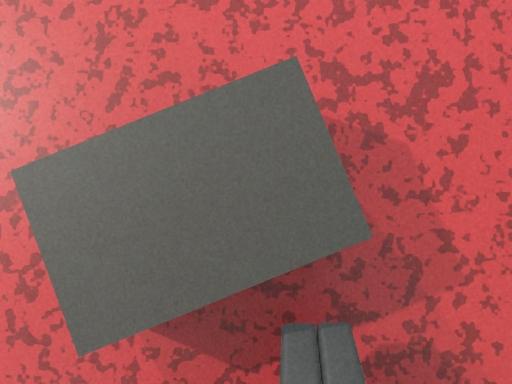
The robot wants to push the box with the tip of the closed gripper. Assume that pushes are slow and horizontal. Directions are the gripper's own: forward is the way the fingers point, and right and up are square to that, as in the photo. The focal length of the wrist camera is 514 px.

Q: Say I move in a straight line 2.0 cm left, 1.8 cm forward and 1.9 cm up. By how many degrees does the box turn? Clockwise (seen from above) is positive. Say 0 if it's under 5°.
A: 0
